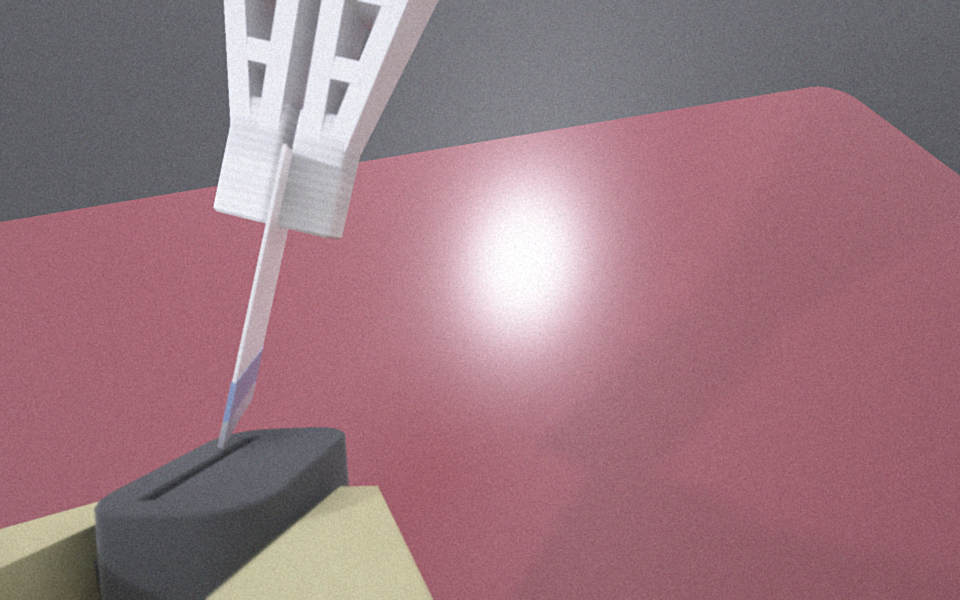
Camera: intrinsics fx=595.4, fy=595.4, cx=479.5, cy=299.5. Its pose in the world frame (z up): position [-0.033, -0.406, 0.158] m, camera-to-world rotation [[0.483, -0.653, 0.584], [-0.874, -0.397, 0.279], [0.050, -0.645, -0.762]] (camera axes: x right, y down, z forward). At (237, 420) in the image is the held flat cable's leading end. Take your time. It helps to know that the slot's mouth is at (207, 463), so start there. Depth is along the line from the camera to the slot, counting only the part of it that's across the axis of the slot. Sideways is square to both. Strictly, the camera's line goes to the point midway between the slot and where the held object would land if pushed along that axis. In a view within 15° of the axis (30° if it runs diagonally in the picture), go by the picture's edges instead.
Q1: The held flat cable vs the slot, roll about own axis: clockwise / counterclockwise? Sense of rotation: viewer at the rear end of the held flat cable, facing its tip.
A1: Counterclockwise
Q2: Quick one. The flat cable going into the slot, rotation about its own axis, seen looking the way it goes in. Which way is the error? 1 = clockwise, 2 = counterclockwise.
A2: 2
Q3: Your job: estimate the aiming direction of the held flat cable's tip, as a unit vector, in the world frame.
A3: [-0.70, -0.16, -0.70]
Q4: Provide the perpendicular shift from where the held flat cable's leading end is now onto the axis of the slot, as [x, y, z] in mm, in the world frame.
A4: [-9.3, -8.0, 13.5]
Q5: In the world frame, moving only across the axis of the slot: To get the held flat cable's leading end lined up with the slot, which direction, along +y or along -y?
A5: -y
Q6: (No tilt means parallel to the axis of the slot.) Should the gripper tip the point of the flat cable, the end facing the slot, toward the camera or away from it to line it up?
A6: Toward the camera
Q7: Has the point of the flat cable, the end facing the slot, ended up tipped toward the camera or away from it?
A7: Away from it
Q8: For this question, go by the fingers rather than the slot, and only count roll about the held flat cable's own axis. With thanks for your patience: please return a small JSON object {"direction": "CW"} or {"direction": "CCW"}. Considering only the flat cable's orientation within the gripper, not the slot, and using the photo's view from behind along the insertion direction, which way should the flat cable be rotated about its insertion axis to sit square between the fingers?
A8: {"direction": "CW"}
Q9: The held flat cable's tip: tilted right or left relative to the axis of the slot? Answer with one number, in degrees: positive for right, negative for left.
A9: -14
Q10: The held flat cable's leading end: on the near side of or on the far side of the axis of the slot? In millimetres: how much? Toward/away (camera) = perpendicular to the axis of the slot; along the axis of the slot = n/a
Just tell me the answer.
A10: 18 mm to the far side
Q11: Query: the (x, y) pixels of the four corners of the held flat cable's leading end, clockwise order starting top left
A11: (247, 398), (252, 399), (223, 447), (217, 446)
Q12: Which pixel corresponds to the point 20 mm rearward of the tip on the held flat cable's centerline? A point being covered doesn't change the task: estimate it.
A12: (261, 304)
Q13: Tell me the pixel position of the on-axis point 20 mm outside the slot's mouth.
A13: (196, 318)
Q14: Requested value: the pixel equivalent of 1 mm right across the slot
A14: 8.1
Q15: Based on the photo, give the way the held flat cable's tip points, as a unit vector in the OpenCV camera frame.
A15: [-0.24, 0.97, 0.08]
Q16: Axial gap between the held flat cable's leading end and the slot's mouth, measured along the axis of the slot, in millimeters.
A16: 2 mm
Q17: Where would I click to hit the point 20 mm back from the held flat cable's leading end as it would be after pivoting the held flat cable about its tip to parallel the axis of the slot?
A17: (228, 301)
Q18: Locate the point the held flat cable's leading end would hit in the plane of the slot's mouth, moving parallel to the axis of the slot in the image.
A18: (237, 430)
